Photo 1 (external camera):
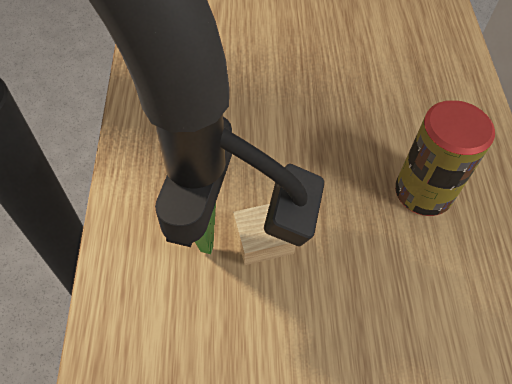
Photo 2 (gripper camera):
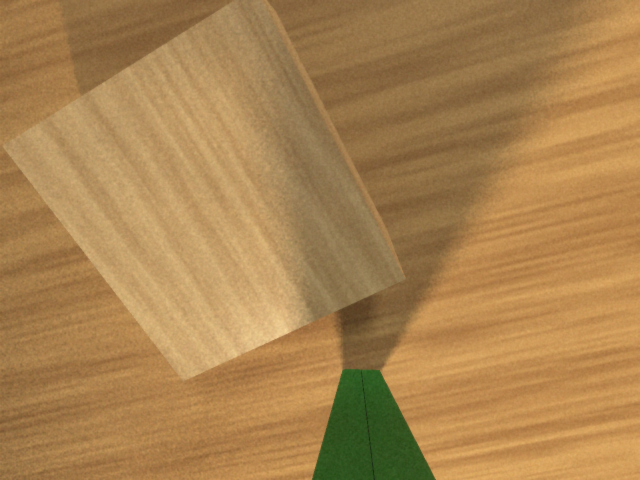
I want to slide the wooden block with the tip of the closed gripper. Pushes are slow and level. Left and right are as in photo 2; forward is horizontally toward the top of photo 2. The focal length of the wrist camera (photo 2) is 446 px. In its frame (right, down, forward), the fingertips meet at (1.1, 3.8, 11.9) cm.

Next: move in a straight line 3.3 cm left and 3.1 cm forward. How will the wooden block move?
It slides, and turns clockwise by about 25° (seen from above).

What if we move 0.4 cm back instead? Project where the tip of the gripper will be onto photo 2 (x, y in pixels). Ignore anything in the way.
(359, 394)
